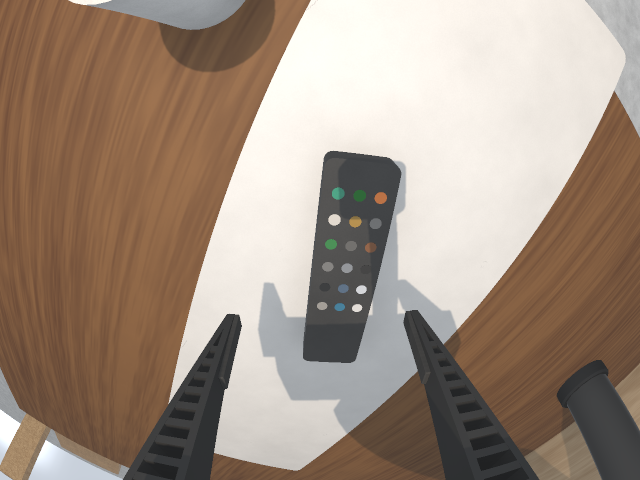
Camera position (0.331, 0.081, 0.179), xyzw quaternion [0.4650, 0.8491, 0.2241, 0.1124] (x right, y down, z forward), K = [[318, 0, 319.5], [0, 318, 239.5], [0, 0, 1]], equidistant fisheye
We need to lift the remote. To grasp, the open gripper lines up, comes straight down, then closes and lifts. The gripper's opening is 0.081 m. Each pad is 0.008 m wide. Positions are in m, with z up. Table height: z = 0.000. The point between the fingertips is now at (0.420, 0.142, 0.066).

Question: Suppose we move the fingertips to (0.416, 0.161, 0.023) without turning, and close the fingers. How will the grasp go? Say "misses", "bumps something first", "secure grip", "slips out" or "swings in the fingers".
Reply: misses
